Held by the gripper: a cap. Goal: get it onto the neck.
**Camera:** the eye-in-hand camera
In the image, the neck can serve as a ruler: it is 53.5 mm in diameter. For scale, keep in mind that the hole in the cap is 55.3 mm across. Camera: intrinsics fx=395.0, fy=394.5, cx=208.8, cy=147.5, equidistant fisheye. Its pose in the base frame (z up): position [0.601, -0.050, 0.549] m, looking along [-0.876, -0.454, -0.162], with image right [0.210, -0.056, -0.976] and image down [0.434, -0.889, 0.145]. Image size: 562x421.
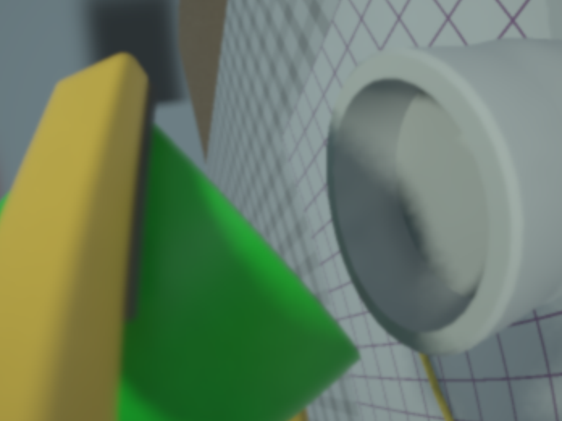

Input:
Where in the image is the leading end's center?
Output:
[236, 229]

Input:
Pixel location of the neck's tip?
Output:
[393, 209]

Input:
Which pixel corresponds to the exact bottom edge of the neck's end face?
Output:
[416, 350]

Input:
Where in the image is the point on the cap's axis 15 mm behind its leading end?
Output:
[170, 287]

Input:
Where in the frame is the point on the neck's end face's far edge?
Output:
[332, 222]

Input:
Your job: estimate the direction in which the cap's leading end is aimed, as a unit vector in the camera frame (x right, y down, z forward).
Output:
[0.75, -0.65, 0.13]

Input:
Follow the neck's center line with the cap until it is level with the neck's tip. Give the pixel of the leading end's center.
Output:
[364, 202]

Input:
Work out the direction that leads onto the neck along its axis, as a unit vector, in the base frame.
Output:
[0.00, 0.00, -1.00]

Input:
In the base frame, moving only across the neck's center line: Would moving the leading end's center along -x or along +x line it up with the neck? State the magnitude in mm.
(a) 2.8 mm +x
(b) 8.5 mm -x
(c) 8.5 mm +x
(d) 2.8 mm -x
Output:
c

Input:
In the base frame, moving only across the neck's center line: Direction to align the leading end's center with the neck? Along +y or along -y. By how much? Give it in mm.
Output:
4.0 mm +y

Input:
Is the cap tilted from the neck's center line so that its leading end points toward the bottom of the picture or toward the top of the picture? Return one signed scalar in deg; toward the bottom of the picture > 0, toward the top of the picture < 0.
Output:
-31

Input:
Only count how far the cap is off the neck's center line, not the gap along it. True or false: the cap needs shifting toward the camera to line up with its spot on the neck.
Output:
True

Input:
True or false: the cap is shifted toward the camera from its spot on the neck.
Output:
False

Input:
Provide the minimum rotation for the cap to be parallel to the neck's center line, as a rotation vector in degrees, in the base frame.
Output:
[-29, -15, 0]
